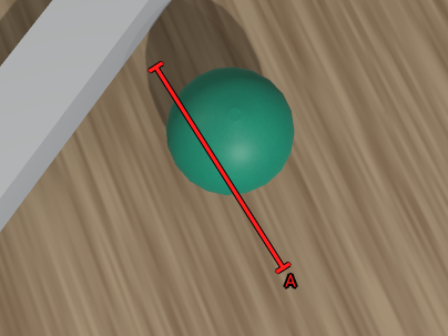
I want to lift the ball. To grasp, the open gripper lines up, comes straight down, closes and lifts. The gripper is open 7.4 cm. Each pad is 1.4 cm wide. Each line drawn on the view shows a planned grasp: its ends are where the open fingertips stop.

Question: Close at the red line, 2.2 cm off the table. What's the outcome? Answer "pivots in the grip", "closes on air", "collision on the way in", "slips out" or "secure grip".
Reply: secure grip
